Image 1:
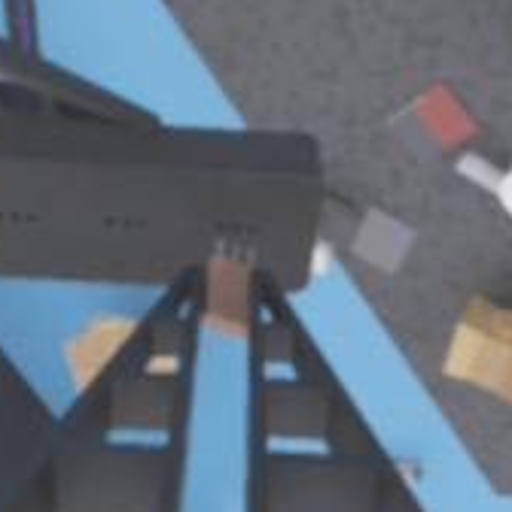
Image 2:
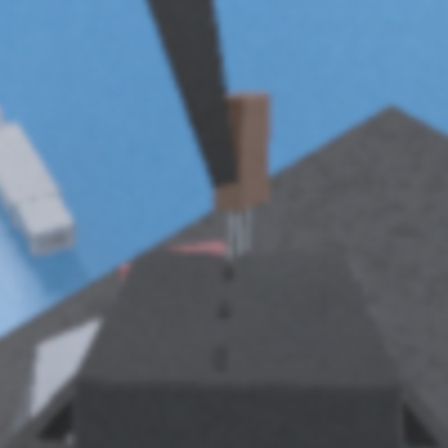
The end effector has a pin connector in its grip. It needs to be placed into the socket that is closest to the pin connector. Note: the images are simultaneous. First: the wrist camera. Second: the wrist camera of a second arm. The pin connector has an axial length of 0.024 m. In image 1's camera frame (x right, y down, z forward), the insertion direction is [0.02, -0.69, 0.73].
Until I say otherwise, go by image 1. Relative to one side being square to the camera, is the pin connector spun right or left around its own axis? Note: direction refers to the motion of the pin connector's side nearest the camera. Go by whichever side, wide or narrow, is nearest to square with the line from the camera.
right
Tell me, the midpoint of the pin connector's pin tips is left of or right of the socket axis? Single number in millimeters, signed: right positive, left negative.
0.2
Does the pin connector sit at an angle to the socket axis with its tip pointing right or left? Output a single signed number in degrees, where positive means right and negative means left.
2
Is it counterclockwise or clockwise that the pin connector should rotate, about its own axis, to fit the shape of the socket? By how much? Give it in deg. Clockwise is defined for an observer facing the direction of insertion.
21 degrees counterclockwise
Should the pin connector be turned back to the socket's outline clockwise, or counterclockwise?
counterclockwise
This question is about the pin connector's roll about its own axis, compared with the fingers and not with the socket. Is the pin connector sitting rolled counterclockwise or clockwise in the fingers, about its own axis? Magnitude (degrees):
21 degrees clockwise
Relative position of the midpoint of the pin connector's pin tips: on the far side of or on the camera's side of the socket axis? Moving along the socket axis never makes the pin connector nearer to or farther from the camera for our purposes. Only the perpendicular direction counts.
far side
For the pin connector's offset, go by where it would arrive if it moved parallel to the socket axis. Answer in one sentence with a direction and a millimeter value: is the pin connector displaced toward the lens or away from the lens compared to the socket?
It is displaced 1.9 mm away from the lens.
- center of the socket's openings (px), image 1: (236, 229)
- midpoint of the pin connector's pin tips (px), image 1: (236, 245)
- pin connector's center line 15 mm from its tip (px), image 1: (231, 294)
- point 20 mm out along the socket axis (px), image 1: (233, 295)
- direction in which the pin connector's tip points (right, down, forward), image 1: [0.05, -0.68, 0.73]
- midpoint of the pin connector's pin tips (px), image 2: (240, 253)
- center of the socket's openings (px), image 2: (227, 273)
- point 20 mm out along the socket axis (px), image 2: (230, 142)
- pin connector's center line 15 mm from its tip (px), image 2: (242, 155)
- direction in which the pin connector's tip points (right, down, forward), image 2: [-0.03, 0.96, 0.26]
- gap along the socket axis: 3.1 mm
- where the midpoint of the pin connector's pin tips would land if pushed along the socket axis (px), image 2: (239, 273)
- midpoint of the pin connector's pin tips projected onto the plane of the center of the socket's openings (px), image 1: (236, 235)
